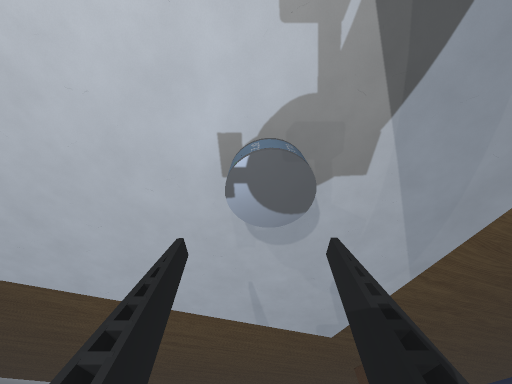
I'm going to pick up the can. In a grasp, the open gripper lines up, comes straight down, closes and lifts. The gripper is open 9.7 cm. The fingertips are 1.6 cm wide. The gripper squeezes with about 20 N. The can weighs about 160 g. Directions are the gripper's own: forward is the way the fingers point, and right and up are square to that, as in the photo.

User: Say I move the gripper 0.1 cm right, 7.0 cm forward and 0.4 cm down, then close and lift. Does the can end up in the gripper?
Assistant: No.

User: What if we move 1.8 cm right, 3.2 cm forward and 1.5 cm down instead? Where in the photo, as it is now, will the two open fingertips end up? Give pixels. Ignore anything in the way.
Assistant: [222, 230] and [332, 229]

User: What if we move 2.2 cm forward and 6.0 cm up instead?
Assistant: [177, 150] and [335, 149]
